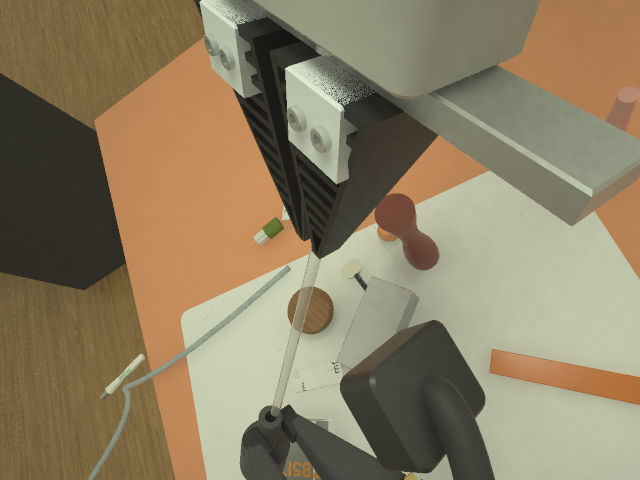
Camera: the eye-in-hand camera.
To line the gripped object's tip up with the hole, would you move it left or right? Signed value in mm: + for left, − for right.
1.8
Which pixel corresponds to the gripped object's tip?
[275, 412]
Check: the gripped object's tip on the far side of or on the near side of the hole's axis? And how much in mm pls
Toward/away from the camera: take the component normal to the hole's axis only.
far side, 1.4 mm
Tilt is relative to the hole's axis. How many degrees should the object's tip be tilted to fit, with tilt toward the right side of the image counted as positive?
1.7°
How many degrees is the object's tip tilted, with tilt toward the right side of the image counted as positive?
-1.7°
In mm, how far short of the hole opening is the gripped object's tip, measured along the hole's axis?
2.5 mm
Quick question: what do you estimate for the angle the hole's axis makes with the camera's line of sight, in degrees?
24.2 degrees
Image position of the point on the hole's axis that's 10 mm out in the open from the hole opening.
[272, 407]
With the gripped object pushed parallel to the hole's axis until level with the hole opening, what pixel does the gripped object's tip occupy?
[274, 414]
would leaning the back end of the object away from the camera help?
no
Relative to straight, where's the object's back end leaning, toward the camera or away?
It's leaning away from the camera.
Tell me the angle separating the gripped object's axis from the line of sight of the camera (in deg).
26.5 degrees
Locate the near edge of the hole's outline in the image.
[269, 422]
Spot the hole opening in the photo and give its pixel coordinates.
[270, 416]
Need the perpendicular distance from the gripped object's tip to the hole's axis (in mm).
2.3 mm
